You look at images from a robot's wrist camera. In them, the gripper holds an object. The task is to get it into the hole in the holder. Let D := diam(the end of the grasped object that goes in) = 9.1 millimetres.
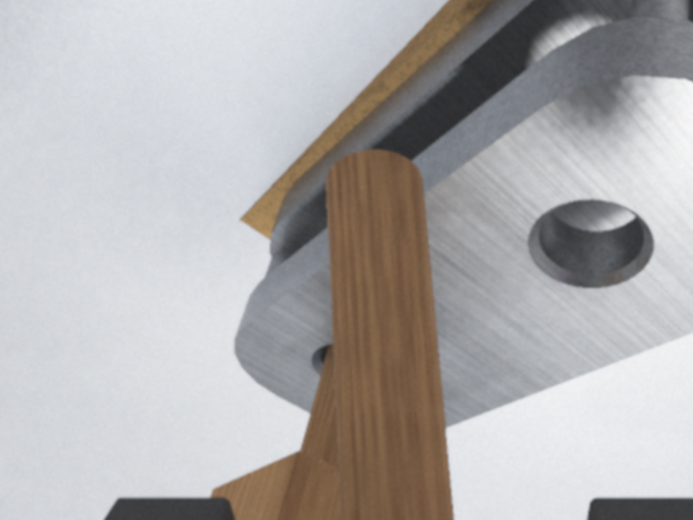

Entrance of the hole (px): [590, 247]
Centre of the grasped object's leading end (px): [375, 184]
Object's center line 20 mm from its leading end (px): [388, 376]
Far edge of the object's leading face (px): [374, 215]
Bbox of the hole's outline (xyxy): [537, 207, 643, 282]
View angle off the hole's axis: 47°
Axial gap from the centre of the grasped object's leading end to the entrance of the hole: 0.0013 m
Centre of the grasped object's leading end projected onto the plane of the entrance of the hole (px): [377, 174]
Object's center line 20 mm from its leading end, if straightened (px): [325, 359]
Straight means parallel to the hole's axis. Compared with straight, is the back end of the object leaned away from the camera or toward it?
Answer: Away from the camera
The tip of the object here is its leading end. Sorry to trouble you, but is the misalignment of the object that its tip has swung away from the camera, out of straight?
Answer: No
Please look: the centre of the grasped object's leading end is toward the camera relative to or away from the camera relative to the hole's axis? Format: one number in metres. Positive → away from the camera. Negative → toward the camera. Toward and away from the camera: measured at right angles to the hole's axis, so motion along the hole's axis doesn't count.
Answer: -0.0039
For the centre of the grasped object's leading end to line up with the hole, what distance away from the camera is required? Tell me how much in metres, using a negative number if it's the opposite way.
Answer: 0.0039
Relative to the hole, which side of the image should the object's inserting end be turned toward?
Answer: Right
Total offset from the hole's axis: 0.0221 m
